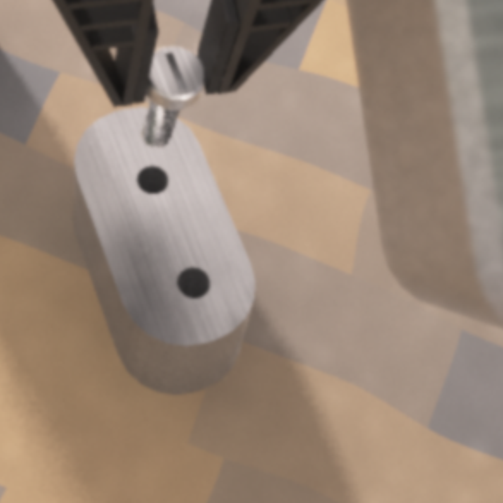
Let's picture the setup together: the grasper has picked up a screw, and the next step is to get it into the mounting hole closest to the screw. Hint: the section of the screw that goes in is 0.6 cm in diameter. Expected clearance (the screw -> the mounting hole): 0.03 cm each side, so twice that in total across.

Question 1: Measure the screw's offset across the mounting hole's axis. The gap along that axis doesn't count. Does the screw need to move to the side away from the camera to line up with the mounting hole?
Yes

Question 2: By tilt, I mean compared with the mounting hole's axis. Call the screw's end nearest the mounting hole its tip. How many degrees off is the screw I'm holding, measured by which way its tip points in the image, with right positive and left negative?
-5°
